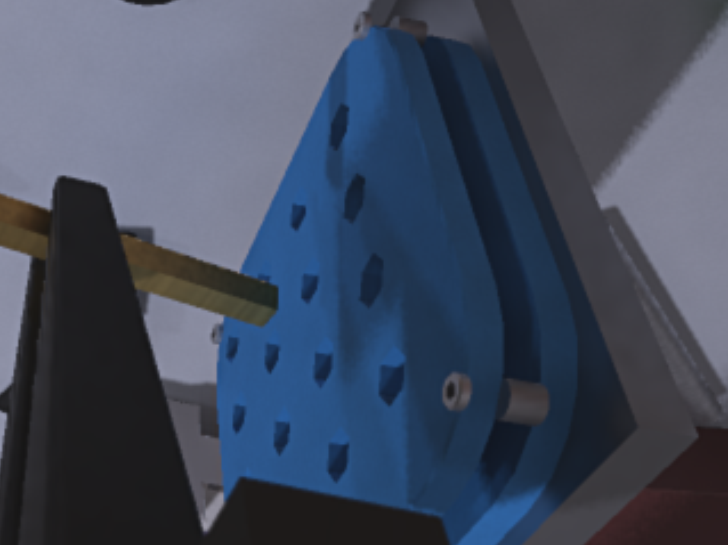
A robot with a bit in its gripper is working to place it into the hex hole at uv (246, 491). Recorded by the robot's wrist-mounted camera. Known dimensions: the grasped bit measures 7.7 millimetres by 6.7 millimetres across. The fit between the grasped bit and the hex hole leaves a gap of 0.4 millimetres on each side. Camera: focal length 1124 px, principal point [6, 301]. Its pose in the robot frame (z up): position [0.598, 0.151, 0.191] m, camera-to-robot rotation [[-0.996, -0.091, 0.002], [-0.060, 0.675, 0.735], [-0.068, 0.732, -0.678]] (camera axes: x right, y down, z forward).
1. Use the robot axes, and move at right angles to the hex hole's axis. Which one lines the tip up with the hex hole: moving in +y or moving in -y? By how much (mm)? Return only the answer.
44.7 mm +y
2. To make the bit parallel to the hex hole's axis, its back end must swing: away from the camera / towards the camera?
away
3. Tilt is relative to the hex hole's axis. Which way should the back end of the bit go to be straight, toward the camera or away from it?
Away from the camera, by 20°.
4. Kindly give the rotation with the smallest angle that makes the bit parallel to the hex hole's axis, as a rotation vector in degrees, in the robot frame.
[1, 9, 19]
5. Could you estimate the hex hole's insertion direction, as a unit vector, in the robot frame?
[-0.99, 0.11, 0.00]
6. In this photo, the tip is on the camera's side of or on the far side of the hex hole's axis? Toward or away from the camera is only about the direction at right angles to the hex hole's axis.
camera's side
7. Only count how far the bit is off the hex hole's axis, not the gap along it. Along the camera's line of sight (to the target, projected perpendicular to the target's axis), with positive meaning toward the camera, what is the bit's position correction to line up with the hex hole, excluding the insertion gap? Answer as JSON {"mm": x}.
{"mm": -32.7}
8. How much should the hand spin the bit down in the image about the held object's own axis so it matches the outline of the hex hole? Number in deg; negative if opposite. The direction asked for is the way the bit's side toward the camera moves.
8
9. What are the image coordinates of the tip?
[265, 304]
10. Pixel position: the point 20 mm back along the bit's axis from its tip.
[157, 270]
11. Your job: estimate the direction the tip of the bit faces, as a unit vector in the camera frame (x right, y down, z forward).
[0.88, 0.25, 0.40]
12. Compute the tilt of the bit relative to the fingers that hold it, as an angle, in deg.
80
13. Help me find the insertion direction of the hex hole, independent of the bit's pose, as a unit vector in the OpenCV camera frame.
[0.98, 0.16, 0.08]
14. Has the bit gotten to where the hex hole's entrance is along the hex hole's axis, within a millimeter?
no
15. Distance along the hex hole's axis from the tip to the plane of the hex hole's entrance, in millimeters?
11.5 mm
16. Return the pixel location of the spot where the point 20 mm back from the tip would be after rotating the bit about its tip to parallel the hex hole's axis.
[138, 283]
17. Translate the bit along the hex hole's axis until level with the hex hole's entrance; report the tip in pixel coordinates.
[338, 316]
